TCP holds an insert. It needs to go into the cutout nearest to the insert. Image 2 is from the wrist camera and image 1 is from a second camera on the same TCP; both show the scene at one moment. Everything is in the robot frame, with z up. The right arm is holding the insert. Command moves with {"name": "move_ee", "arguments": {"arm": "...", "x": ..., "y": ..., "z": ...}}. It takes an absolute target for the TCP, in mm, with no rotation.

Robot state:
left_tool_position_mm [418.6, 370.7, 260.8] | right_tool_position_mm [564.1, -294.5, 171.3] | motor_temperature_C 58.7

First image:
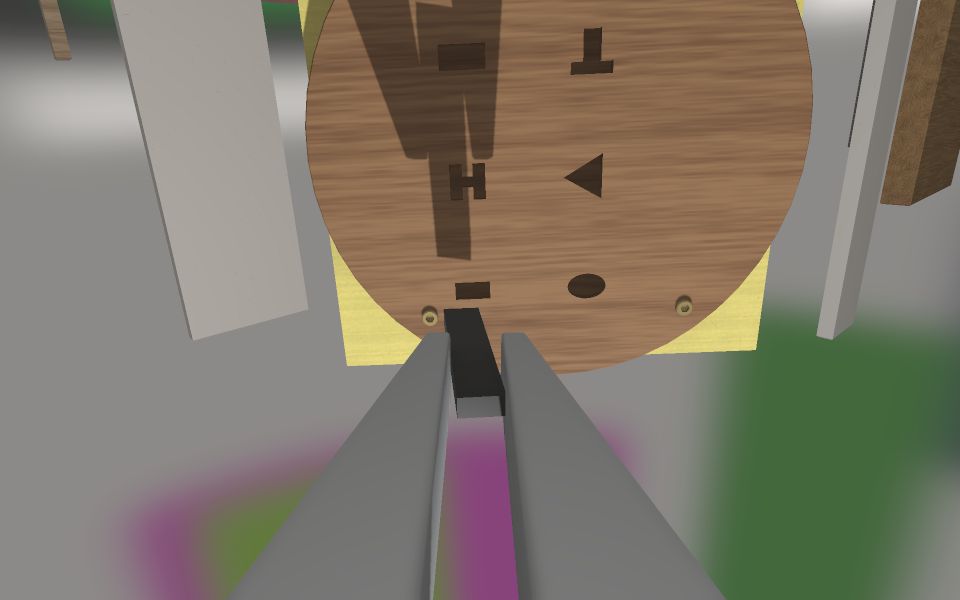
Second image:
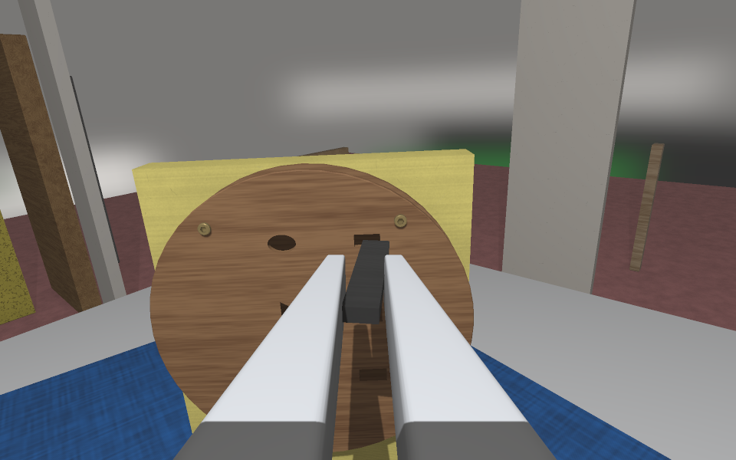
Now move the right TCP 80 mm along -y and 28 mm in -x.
{"name": "move_ee", "arguments": {"arm": "right", "x": 536.1, "y": -374.5, "z": 171.3}}
